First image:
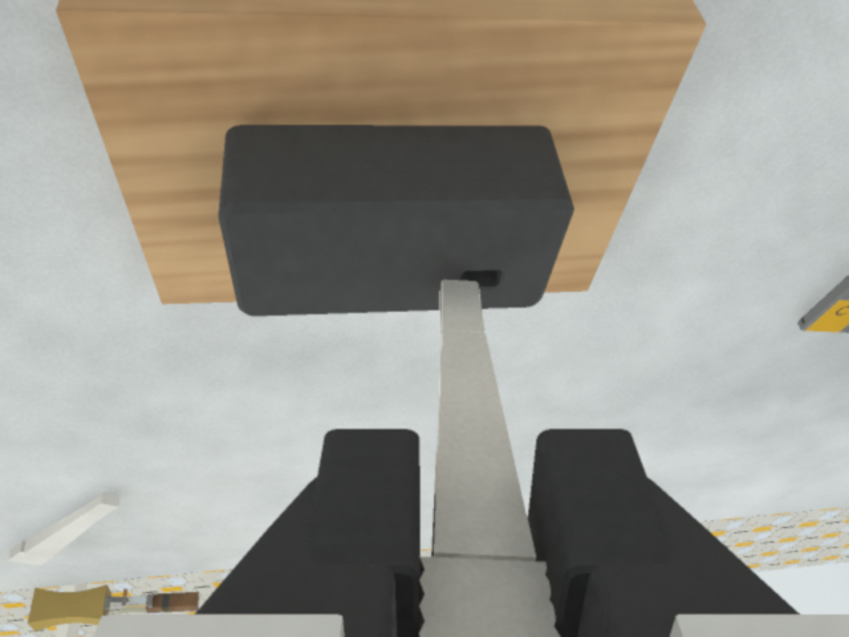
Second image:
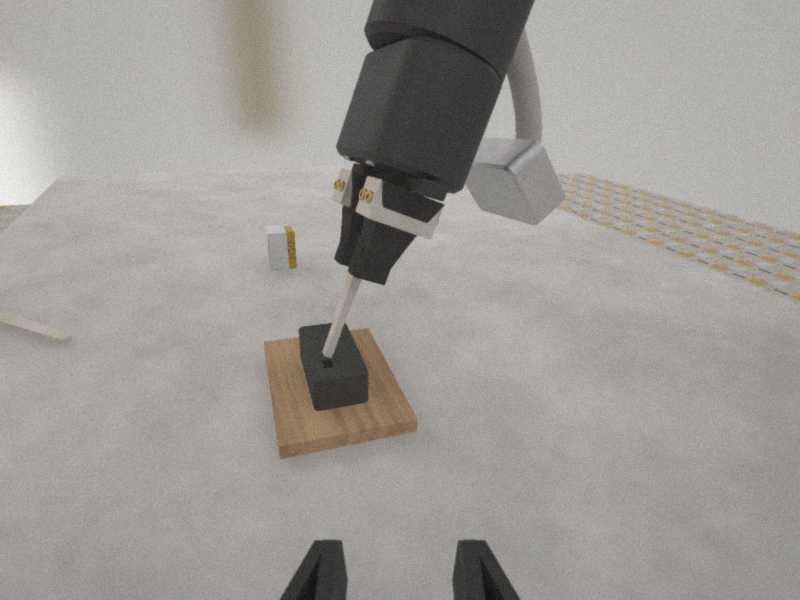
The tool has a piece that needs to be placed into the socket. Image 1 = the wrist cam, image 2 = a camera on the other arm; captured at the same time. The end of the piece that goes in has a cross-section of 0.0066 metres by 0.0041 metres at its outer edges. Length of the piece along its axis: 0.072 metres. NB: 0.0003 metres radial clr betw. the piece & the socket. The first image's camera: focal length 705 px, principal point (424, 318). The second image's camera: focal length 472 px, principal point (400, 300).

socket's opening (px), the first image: (481, 280)
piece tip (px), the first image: (458, 290)
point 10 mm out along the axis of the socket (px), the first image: (490, 326)
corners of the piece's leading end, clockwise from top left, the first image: (441, 278), (478, 281), (476, 301), (439, 299)
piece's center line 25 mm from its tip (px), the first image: (465, 377)
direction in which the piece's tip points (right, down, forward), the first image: [0.00, -0.53, 0.84]
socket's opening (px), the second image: (328, 363)
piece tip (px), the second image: (327, 354)
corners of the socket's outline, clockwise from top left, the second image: (322, 360), (331, 359), (334, 366), (324, 368)
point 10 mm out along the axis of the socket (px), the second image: (327, 346)
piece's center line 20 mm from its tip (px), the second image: (339, 319)
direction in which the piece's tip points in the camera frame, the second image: [-0.35, 0.92, 0.19]
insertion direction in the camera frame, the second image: [-0.04, 0.90, 0.44]
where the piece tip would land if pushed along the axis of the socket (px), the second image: (327, 358)
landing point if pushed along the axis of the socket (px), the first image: (457, 279)

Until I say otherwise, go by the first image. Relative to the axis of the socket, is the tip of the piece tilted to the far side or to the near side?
far side

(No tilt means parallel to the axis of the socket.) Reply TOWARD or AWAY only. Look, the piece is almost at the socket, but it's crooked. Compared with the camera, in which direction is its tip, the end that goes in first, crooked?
AWAY

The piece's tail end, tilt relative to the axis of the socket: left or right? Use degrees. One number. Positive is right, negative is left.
-2

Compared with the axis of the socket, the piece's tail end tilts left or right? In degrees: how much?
2° left

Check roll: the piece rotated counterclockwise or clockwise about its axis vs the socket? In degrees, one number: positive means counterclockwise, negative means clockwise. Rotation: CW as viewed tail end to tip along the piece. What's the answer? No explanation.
0

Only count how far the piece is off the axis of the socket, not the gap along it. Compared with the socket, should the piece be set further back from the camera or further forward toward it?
Further back

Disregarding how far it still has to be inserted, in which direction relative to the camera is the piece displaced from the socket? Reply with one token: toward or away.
toward

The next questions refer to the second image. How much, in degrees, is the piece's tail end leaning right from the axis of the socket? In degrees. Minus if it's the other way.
20

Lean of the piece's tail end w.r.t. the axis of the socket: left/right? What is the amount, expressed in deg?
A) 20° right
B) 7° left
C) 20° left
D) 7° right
A

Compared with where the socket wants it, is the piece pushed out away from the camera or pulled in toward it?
Pushed out

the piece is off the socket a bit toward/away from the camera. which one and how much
away, 4.5 mm
